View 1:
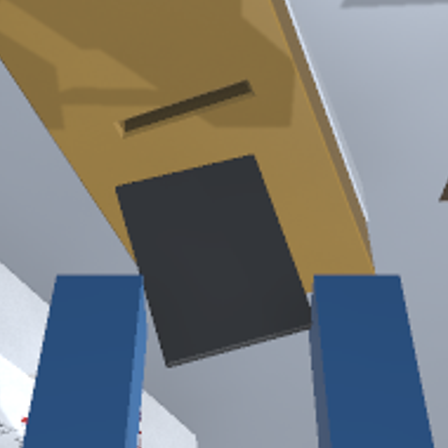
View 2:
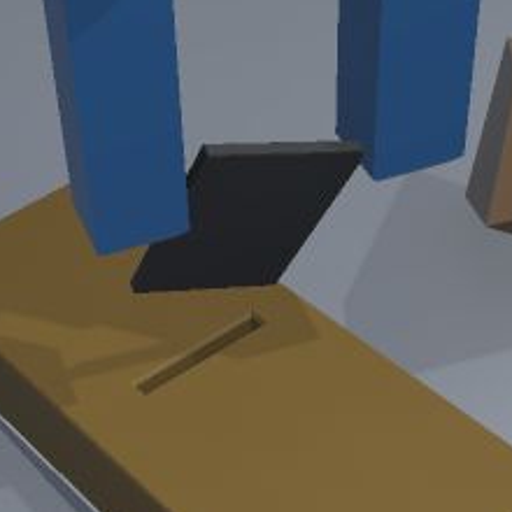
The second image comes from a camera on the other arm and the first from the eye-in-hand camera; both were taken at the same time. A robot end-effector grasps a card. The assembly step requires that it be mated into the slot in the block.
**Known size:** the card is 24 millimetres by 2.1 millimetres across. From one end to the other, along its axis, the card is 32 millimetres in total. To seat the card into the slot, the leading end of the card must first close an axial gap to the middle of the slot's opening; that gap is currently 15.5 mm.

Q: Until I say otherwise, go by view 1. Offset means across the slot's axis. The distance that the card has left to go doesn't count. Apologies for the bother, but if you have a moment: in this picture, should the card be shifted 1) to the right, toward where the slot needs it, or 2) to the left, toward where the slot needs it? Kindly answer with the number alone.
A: 2
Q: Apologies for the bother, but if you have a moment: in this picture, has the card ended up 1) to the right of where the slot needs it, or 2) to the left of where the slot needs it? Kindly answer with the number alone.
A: 1
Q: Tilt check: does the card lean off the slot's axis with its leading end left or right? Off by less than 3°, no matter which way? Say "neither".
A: Left
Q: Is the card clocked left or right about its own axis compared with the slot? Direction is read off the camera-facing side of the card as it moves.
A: Right
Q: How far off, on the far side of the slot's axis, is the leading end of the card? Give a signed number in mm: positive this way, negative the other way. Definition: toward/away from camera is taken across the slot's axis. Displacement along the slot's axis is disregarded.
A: +1
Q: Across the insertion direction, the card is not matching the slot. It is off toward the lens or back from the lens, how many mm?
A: Back from the lens, 1 mm.
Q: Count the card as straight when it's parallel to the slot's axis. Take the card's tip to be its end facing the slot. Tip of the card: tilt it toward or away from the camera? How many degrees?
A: Away, 19°
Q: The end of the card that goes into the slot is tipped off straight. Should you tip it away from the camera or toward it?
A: away
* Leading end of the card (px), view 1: (185, 172)
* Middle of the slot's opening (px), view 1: (183, 109)
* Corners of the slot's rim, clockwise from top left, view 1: (117, 124), (245, 82), (250, 94), (124, 135)
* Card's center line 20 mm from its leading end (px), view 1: (219, 277)
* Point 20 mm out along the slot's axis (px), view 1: (180, 183)
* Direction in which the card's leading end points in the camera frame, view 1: [-0.29, -0.87, 0.40]
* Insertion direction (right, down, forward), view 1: [-0.02, -0.71, 0.70]
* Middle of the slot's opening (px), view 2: (198, 352)
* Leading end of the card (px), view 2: (203, 284)
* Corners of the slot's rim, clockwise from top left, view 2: (134, 383), (251, 314), (261, 322), (144, 392)
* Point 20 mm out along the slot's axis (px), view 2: (195, 256)
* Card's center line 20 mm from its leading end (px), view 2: (252, 203)
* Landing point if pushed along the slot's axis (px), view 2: (205, 357)
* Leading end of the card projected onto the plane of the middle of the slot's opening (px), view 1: (186, 116)
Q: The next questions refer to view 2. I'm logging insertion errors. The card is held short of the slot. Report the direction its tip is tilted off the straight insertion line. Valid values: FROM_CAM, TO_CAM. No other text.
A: FROM_CAM
